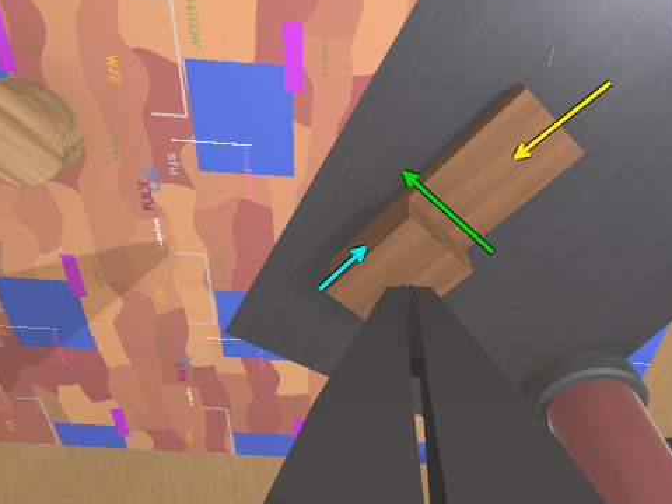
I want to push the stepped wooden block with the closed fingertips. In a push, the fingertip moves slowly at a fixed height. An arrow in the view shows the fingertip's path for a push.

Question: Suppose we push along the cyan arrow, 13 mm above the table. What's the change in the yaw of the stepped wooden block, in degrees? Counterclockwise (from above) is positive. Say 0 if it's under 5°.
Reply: -8
